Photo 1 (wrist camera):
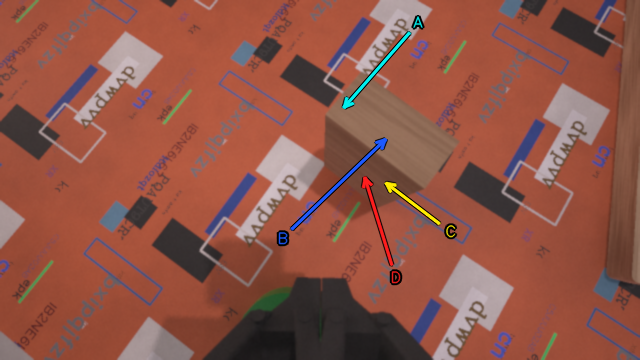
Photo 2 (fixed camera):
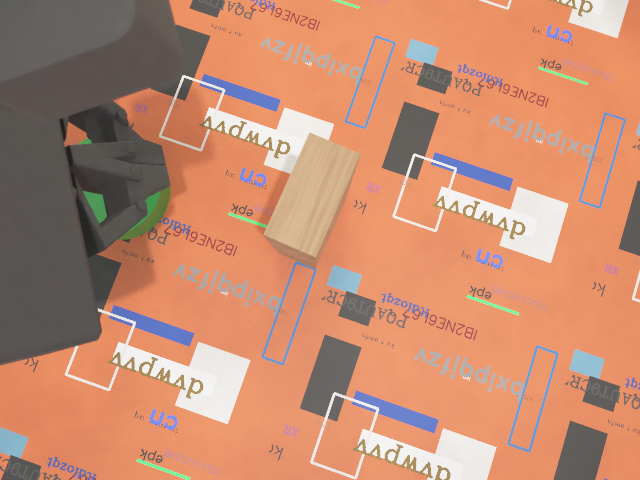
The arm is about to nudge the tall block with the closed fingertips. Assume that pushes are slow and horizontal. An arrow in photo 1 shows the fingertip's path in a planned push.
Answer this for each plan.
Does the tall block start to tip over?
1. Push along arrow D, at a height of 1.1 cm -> No
